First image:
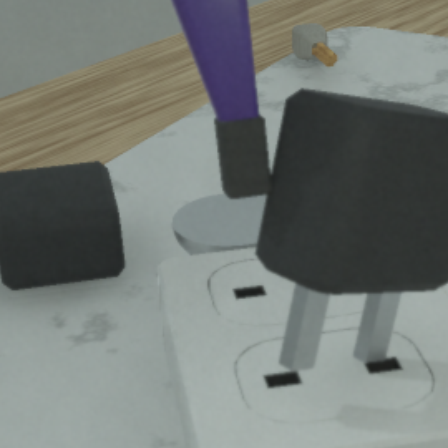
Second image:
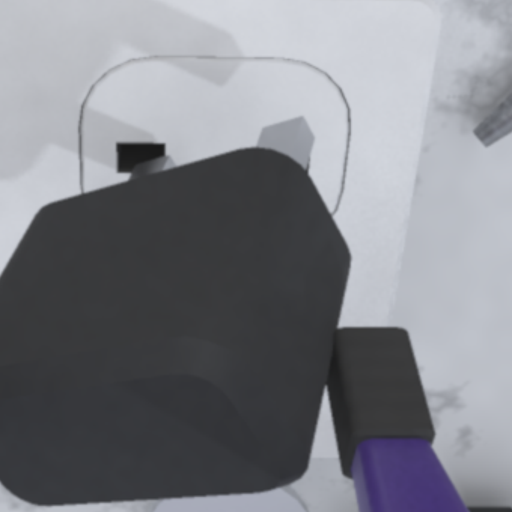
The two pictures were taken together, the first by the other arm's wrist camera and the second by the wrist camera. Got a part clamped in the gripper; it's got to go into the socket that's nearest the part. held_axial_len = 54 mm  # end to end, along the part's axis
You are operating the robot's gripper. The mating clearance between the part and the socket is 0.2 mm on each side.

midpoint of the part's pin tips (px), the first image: (333, 363)
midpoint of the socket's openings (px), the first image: (333, 372)
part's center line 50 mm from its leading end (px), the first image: (387, 125)
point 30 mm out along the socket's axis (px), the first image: (333, 247)
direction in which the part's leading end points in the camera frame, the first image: [-0.20, 0.94, 0.27]
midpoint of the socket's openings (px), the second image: (212, 159)
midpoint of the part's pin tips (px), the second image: (221, 150)
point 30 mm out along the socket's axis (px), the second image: (222, 264)
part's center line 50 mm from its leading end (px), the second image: (114, 419)
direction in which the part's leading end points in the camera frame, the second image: [0.30, -0.65, 0.70]
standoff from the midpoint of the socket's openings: 4.8 mm
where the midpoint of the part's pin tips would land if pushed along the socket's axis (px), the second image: (220, 136)
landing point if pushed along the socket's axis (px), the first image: (333, 383)
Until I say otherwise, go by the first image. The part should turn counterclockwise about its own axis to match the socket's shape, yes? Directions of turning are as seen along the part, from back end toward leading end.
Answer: no
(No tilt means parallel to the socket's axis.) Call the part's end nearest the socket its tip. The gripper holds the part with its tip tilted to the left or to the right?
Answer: The tip is tilted to the left.
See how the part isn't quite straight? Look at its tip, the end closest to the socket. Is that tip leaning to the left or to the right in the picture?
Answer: Left
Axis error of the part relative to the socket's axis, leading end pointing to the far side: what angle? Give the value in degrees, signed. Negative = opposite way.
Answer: -16
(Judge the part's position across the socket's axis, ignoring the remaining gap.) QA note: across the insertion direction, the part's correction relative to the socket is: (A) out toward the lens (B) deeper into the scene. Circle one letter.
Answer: B
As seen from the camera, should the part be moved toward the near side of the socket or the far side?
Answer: far
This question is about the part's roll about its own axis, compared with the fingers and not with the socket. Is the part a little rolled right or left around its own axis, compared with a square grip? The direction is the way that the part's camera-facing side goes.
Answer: right
